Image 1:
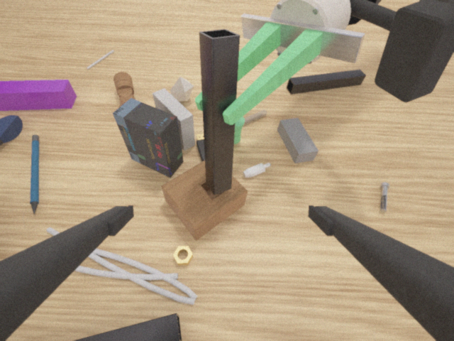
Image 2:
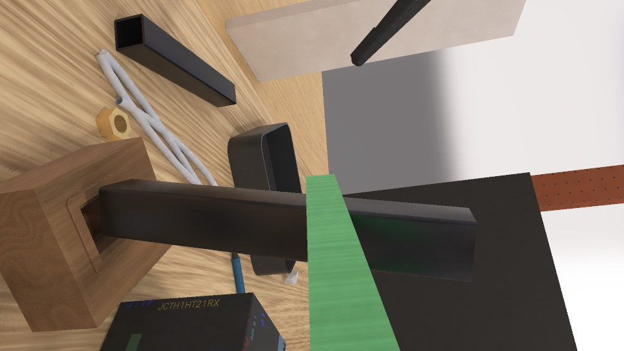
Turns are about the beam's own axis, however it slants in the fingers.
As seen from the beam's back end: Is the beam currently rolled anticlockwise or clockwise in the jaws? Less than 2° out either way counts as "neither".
Clockwise

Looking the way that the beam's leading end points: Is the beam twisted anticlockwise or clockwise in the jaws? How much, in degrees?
Clockwise, 20°
